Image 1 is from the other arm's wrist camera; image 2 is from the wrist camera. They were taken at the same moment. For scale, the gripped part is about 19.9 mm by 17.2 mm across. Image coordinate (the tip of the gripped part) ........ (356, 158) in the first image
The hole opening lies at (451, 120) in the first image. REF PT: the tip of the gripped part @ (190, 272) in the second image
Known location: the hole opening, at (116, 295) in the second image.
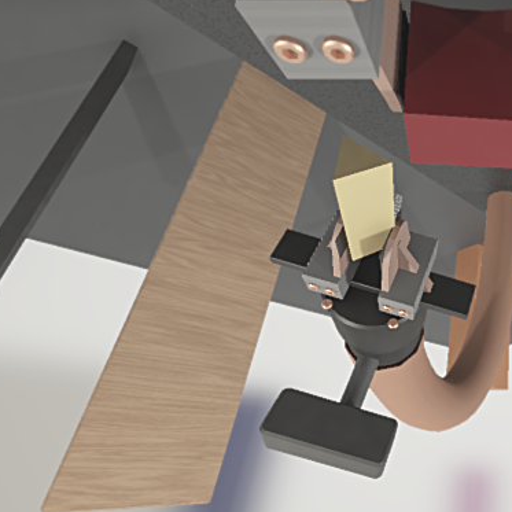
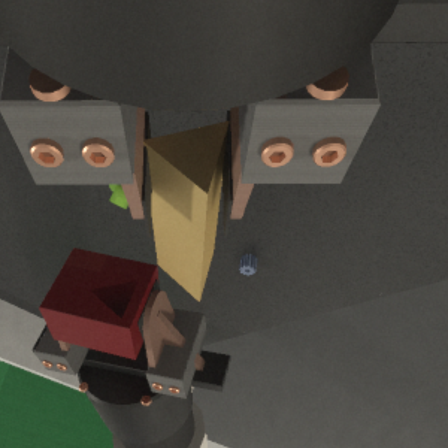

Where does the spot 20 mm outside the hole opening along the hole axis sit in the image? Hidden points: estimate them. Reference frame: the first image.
(449, 155)
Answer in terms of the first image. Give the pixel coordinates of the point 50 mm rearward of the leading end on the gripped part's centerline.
(368, 236)
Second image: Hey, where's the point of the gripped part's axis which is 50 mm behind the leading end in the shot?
(192, 167)
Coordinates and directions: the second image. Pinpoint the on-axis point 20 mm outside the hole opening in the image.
(109, 260)
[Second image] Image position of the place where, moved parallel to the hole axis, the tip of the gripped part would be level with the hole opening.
(189, 314)
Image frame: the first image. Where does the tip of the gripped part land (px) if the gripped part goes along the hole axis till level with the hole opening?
(338, 116)
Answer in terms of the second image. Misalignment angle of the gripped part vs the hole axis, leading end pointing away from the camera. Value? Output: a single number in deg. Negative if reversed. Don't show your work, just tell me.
15
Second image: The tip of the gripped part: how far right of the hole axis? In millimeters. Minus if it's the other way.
28
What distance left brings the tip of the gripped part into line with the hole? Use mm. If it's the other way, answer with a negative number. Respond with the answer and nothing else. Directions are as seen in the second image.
28
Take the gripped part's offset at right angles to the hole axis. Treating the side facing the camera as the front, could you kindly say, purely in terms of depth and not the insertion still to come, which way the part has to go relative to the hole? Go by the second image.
Toward the back
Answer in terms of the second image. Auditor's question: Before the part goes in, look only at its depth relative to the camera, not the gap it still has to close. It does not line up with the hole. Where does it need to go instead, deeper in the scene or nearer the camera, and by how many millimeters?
Deeper in the scene, 13 mm
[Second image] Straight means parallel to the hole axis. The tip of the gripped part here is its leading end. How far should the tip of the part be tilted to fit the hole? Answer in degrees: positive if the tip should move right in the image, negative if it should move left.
-2°
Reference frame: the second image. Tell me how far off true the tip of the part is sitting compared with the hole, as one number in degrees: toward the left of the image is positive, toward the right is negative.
-2°
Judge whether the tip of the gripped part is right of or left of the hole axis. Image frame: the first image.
Left
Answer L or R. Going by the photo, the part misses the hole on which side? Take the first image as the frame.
L
